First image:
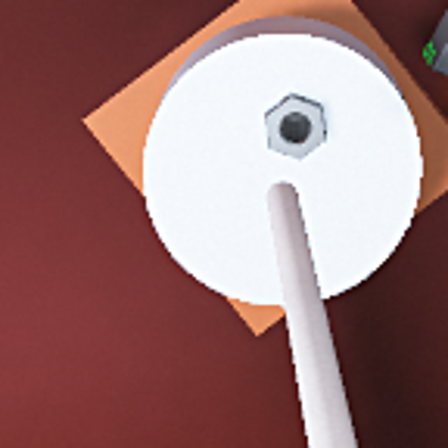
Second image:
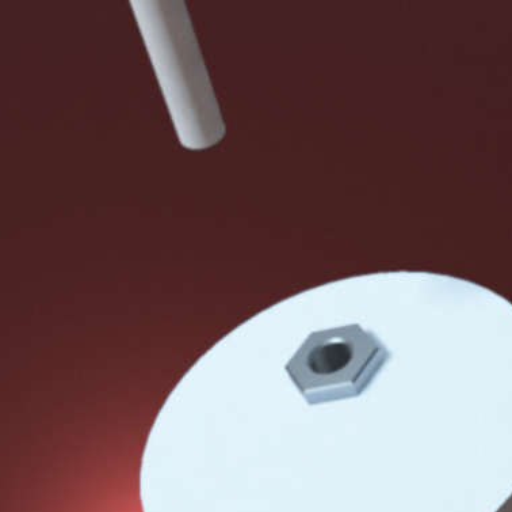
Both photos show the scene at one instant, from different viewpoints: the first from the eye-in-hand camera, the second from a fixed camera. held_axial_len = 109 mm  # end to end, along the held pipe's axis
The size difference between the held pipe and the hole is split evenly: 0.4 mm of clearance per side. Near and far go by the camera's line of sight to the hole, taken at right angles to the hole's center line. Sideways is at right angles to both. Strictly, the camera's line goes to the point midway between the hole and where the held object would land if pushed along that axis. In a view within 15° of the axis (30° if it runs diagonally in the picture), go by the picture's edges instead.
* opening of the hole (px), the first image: (295, 128)
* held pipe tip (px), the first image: (281, 196)
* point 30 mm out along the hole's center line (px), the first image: (297, 173)
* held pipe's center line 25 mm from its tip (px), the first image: (295, 263)
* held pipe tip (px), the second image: (202, 133)
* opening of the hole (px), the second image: (330, 356)
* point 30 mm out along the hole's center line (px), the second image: (262, 206)
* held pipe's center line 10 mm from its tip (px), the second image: (181, 71)
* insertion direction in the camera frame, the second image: [0.25, 0.69, 0.68]
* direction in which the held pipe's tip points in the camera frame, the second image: [0.13, 0.66, 0.74]
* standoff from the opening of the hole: 44.0 mm
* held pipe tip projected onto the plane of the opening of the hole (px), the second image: (311, 362)
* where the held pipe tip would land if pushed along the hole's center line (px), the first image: (281, 126)
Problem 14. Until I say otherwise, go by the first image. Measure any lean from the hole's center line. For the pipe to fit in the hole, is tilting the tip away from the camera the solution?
Yes
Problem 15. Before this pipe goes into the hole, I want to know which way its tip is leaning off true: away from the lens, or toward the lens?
Toward the lens
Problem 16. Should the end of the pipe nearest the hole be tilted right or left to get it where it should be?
right
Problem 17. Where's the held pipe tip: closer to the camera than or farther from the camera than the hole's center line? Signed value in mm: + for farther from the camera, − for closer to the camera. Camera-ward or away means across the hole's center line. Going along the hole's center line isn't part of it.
-0.5
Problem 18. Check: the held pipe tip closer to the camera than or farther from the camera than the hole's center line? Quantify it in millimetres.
0.5 mm closer
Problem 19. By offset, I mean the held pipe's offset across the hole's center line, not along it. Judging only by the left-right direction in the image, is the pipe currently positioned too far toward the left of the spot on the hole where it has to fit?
Yes
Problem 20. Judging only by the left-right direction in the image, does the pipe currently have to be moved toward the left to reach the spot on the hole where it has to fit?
No
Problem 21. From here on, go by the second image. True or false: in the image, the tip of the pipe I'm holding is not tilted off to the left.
False
